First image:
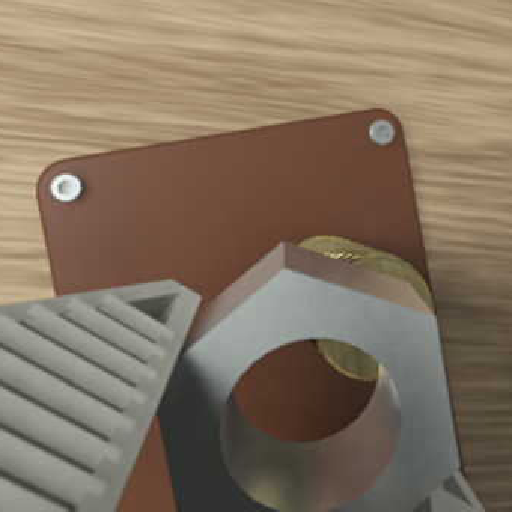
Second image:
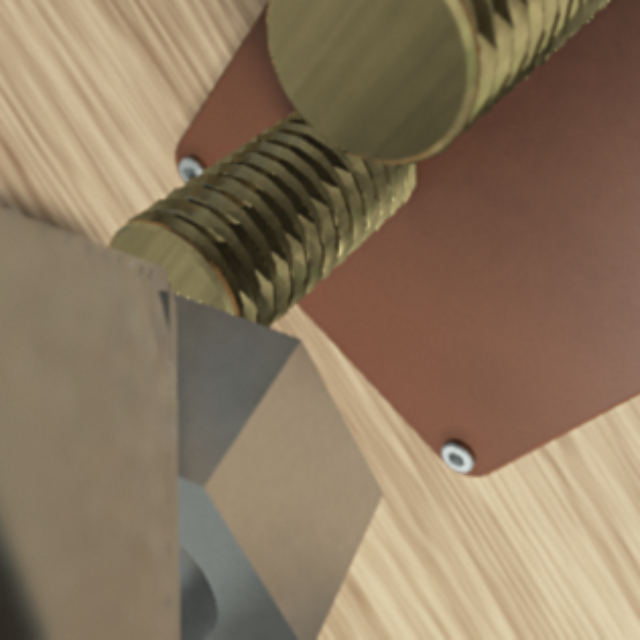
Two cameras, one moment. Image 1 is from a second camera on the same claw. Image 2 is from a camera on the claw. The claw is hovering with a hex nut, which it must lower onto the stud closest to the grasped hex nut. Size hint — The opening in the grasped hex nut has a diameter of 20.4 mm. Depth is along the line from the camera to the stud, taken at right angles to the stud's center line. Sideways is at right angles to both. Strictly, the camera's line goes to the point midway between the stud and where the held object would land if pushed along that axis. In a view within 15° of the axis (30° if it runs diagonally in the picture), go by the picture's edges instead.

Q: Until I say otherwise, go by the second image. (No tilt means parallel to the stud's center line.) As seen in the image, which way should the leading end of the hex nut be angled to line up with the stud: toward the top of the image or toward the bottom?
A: bottom
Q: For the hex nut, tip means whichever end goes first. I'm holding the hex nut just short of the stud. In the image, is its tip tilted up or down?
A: Up
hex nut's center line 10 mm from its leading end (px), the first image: (310, 400)
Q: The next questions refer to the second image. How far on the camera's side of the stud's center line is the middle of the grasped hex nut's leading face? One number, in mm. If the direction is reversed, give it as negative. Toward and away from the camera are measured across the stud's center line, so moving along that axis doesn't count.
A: +3.3
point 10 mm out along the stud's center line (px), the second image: (99, 354)
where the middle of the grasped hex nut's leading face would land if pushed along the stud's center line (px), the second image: (256, 380)
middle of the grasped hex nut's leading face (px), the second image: (214, 421)
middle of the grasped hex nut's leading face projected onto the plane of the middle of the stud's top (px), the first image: (298, 357)
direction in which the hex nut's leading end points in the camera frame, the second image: [0.40, -0.49, 0.78]
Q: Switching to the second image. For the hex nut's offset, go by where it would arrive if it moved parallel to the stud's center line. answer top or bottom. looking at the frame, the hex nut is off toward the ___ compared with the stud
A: bottom
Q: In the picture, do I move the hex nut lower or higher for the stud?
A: Move it higher in the picture.
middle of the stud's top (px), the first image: (377, 318)
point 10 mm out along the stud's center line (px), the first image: (397, 332)
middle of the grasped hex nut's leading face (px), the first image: (306, 370)
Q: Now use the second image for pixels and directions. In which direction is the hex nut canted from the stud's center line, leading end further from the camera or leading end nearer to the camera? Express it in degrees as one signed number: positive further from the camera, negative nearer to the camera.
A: +4
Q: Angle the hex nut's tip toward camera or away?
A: toward
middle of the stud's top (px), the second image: (166, 301)
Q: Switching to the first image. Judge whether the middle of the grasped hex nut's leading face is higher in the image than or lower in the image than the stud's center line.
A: lower
